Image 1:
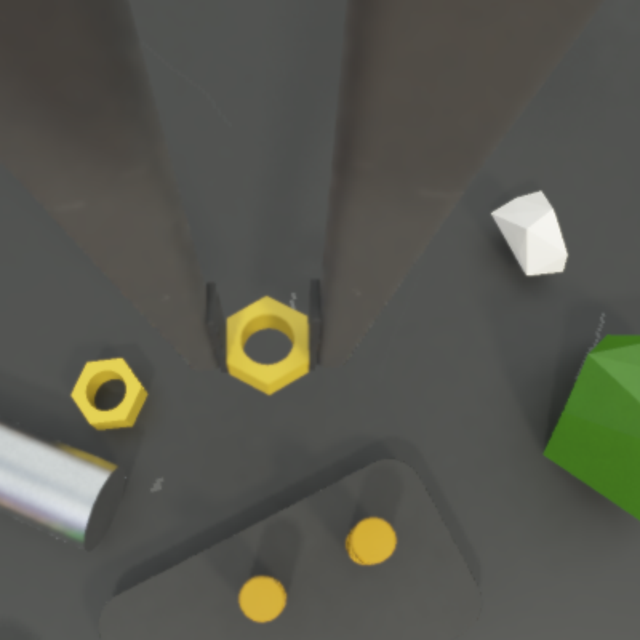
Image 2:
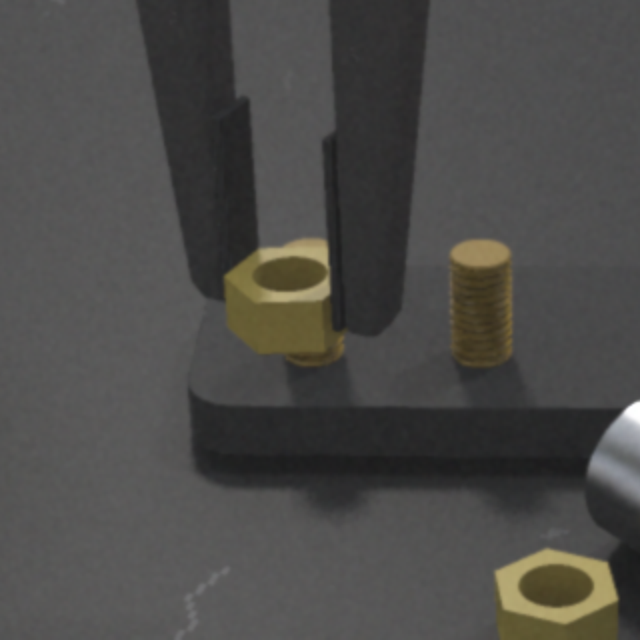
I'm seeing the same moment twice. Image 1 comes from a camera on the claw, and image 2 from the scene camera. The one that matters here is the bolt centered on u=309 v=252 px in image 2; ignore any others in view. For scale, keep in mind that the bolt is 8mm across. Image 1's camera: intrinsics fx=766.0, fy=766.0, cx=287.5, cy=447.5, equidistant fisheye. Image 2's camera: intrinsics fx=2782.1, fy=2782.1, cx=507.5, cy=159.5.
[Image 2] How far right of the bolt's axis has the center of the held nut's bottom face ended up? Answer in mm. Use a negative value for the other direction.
-2.3
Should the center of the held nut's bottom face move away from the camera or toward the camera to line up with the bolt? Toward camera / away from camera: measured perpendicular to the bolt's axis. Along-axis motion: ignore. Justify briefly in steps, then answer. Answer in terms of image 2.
Leading end at [293, 326], bolt at [309, 252]
Gap along the axis ≈ 9.1 mm
Pushed straight on, it lands at [296, 395]
Its miss has a component of 142.8 px toward the camera
Scale that way ≈ 4.04 px/mm
Offset = 142.8 / 4.04 = 35.3 mm
So: Away
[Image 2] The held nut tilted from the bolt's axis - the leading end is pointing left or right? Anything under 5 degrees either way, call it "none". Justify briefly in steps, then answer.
Leading end at [293, 326]
10 mm back along its center line: [288, 248]
If it were straight, that would be at [289, 248]
The difference has a component of 1.1 px left
At about 8.97 px/mm, that's 1.1 / 8.97 = 0.1 mm
Its tail end leans asin(0.1 / 10) = 1° that way, so its leading end points right
So: none
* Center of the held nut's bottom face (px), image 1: [268, 352]
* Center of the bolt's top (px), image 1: [373, 540]
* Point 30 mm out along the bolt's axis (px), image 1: [395, 527]
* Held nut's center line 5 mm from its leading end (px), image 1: [267, 343]
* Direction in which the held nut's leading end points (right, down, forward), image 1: [0.00, 0.18, 0.98]
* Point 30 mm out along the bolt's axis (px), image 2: [300, 33]
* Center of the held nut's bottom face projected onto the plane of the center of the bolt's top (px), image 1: [270, 367]
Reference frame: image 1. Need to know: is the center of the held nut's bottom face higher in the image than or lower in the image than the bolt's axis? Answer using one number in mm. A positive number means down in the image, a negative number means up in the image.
-30.6
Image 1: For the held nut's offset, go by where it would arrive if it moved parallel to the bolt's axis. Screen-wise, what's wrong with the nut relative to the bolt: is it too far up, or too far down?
It's too far up on the screen.
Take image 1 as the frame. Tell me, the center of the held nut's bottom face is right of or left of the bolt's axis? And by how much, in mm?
Left, 17.8 mm
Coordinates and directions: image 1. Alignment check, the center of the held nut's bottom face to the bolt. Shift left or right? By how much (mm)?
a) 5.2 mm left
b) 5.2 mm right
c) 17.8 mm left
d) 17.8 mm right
d
